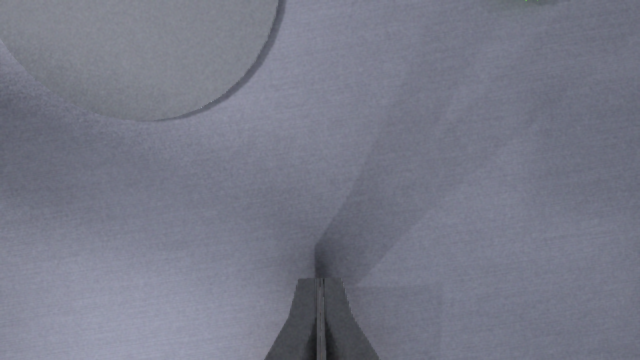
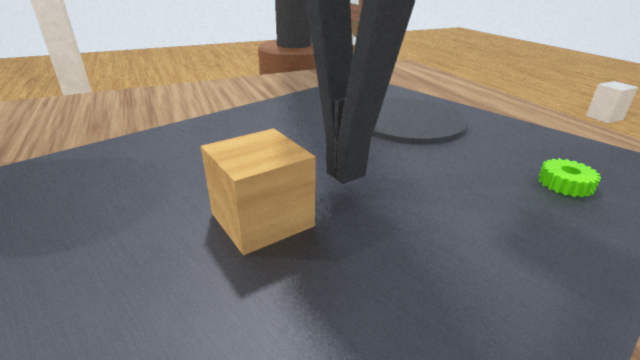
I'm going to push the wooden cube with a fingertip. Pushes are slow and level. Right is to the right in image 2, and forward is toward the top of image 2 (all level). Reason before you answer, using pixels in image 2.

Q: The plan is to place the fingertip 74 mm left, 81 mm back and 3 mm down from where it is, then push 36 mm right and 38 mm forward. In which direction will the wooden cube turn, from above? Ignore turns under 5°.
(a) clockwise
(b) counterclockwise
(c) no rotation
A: Center of mass: [259, 187]
Path: [154, 287] to [267, 225]
Looking along the push, its line passes 12 mm right of the center of mass.
Pushing on the right turns it counterclockwise.
Answer: b
